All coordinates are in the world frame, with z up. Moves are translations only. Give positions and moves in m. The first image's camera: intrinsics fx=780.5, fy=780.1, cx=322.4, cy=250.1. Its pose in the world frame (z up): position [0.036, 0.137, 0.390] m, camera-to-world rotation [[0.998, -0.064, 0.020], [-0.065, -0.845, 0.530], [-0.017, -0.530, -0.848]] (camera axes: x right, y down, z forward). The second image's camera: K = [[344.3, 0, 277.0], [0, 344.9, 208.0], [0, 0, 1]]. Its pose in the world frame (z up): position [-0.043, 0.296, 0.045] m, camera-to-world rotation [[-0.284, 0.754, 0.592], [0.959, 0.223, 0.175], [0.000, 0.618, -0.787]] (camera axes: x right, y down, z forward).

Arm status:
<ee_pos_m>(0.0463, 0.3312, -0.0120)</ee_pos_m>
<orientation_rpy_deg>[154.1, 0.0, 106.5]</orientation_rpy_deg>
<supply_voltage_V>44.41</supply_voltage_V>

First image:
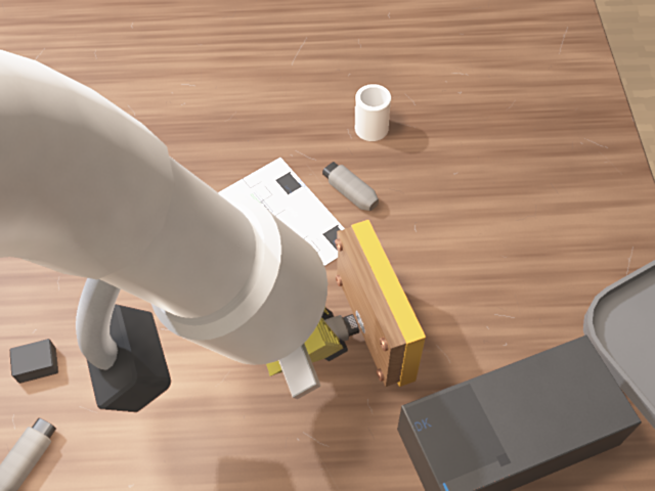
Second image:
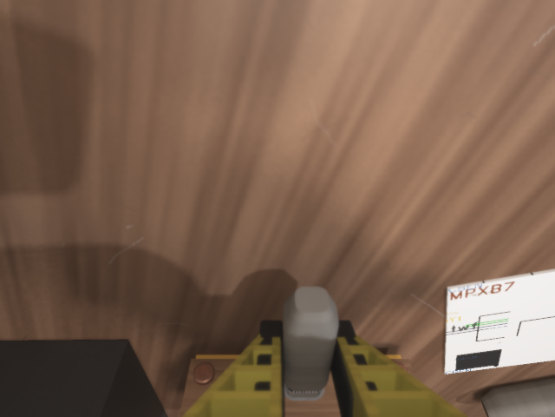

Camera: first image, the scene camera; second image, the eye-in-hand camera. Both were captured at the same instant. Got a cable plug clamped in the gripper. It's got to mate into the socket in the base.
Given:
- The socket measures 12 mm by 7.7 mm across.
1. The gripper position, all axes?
(0.0463, 0.3312, -0.0120)
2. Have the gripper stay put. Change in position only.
(0.0000, 0.0000, 0.0000)
